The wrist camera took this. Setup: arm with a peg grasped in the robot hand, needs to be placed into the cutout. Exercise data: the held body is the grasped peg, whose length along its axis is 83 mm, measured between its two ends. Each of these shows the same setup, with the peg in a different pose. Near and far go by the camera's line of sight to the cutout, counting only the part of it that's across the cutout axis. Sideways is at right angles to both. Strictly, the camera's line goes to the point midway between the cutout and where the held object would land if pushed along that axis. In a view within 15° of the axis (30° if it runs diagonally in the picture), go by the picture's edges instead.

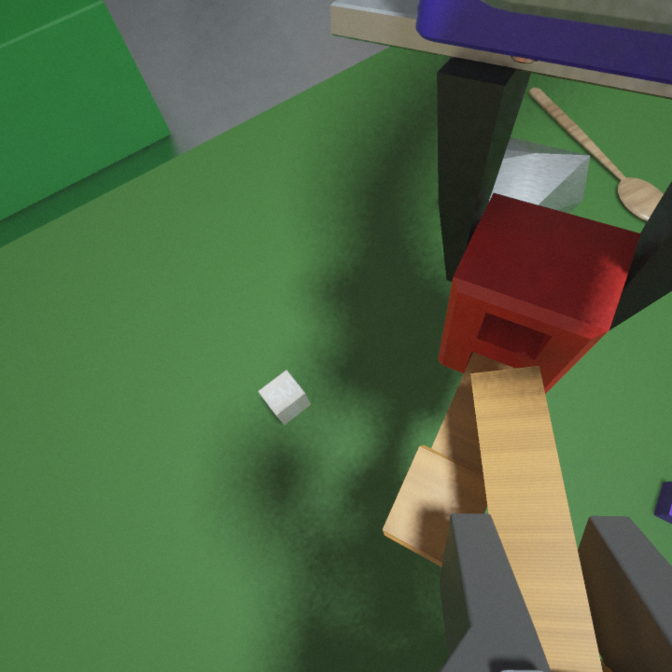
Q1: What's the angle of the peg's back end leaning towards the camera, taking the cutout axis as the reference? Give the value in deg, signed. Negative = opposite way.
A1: 1.8

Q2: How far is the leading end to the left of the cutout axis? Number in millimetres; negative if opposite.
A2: -2.5

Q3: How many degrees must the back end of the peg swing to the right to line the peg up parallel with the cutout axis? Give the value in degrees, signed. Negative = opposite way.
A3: -27.2
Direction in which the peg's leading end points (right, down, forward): [0.02, -0.89, 0.45]

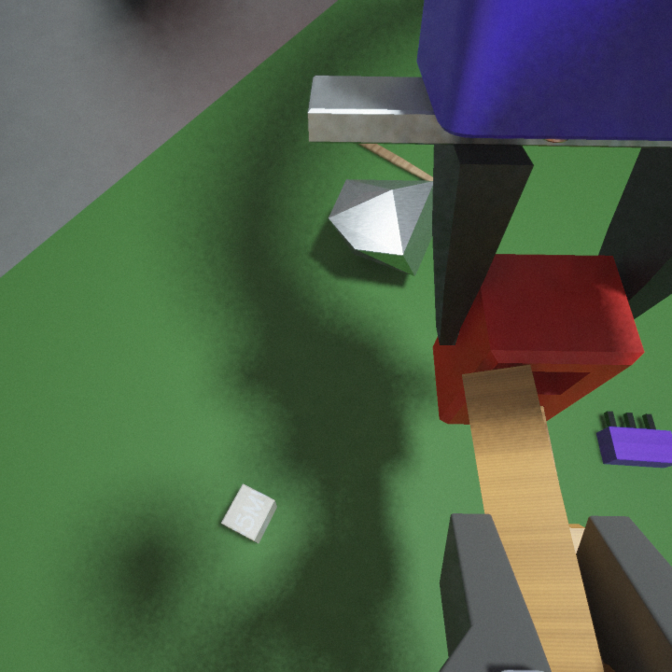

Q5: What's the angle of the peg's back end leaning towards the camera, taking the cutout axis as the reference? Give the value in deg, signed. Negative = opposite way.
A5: -1.8

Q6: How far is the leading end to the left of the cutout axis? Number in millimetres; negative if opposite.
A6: 10.8

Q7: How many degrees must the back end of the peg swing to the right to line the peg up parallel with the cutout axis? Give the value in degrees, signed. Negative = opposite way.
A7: -2.1
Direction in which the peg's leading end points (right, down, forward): [-0.03, -0.90, 0.44]

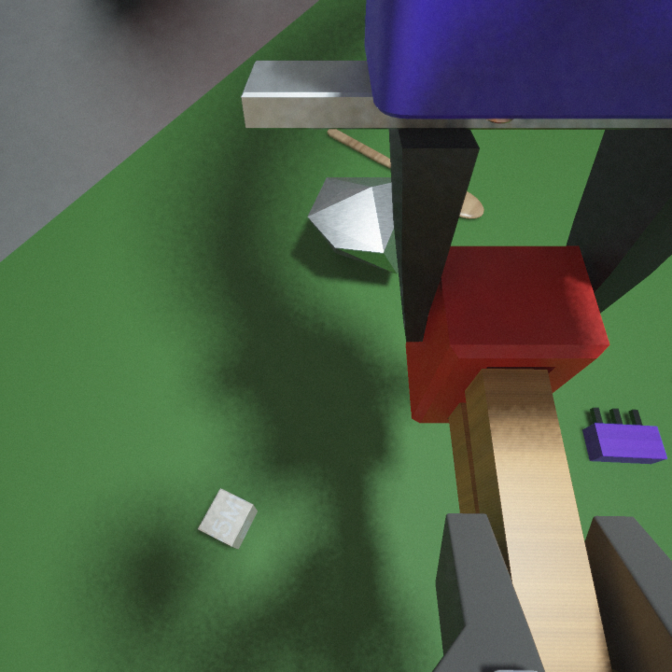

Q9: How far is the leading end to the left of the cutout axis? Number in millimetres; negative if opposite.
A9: 1.5

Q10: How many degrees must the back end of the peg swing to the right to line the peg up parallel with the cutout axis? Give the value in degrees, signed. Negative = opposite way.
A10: 1.0
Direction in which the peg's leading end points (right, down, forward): [0.02, -0.89, 0.45]

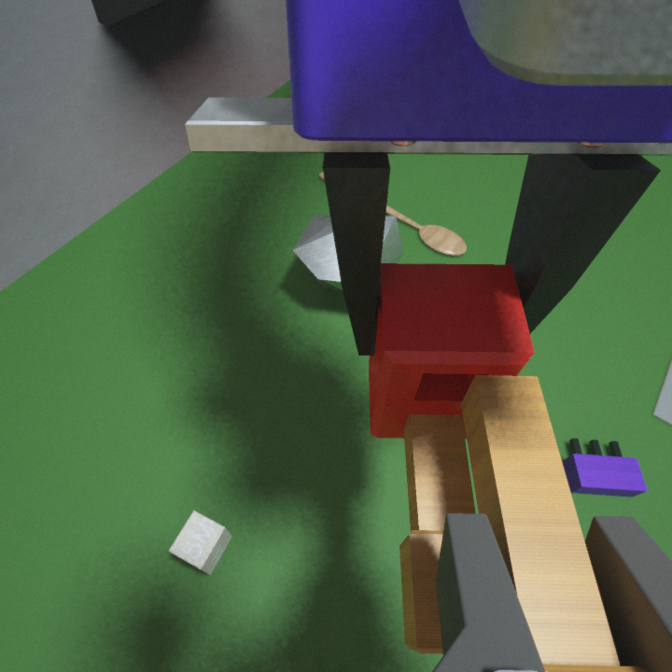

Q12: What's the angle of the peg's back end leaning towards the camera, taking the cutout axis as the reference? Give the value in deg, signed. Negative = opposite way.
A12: 3.6

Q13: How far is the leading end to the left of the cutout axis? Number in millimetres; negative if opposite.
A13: -11.9

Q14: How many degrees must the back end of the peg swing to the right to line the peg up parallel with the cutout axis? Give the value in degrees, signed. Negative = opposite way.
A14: -0.8
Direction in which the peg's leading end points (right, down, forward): [0.02, -0.81, 0.59]

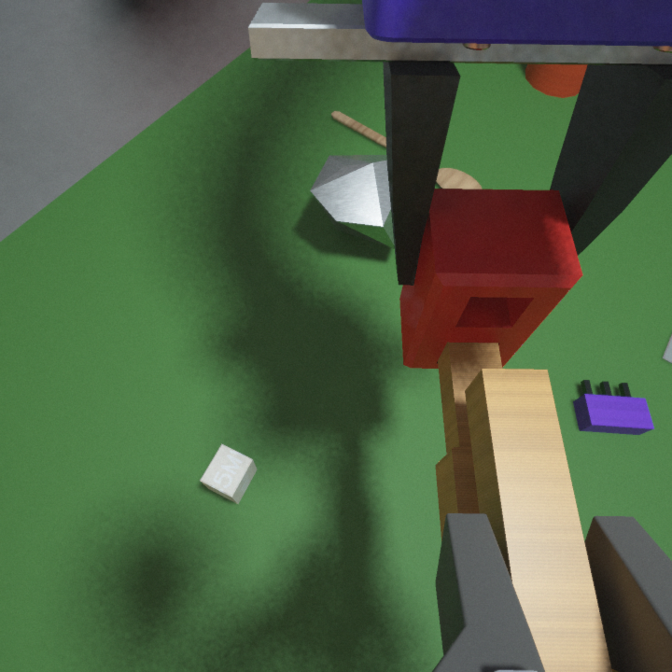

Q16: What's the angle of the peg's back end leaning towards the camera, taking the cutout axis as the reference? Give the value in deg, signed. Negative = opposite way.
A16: 0.0

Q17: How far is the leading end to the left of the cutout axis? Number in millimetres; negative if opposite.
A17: 0.0

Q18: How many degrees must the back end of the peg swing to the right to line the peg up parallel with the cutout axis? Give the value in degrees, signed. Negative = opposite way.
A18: 0.0
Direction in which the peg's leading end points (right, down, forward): [0.02, -0.89, 0.45]

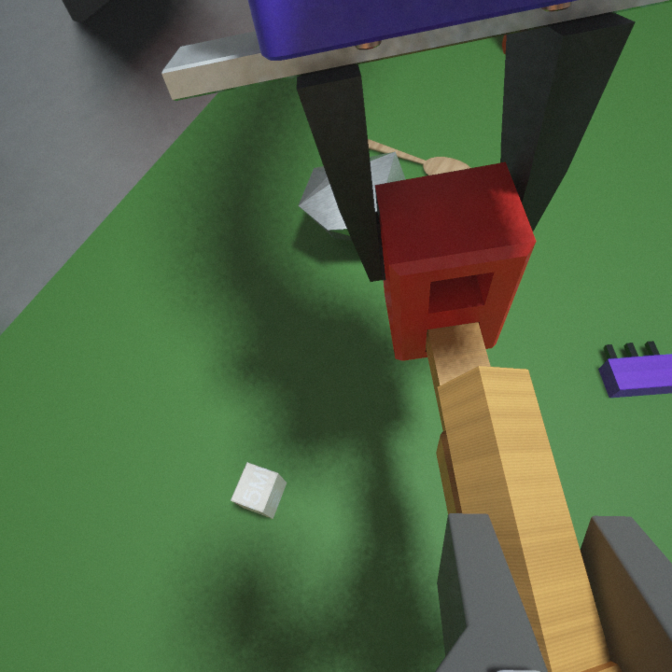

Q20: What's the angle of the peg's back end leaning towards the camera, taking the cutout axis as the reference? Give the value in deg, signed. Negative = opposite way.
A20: -4.9

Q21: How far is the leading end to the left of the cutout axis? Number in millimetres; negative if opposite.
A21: 0.0

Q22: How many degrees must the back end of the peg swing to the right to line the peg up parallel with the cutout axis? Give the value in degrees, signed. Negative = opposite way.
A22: 1.2
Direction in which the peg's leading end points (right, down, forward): [-0.10, -0.91, 0.39]

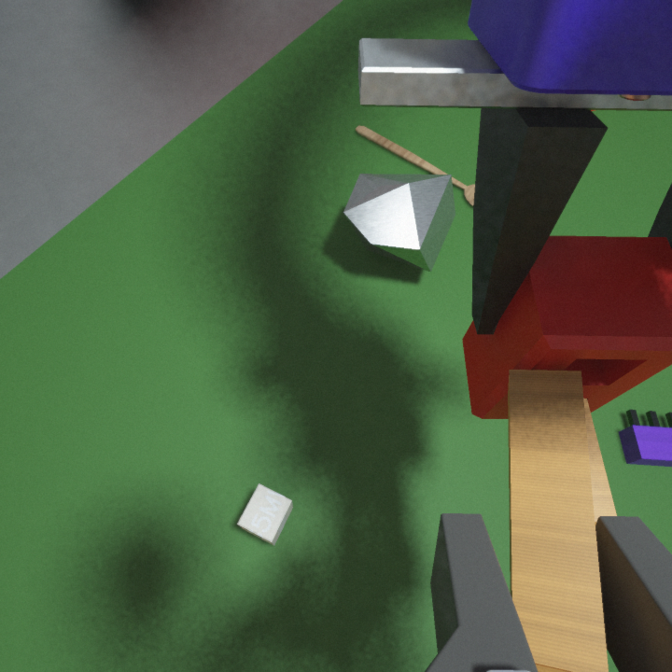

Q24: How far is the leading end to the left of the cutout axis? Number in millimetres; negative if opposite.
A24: 11.7

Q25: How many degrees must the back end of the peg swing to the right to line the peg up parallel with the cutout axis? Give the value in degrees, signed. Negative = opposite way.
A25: 7.6
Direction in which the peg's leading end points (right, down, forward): [0.16, -0.88, 0.44]

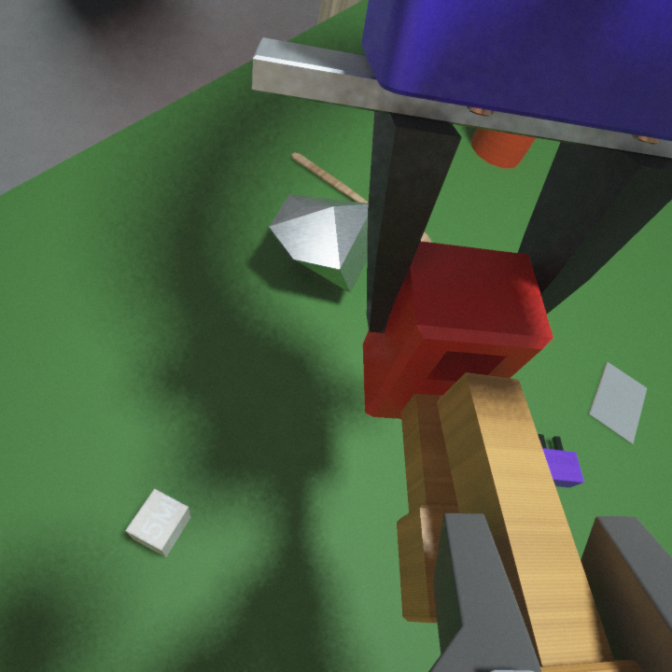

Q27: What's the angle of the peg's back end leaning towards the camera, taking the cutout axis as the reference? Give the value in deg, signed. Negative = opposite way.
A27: 3.2

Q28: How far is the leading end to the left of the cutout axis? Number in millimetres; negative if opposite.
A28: -2.0

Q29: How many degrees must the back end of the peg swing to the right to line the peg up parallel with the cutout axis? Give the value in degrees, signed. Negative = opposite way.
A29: -4.3
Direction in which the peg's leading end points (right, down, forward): [-0.05, -0.81, 0.59]
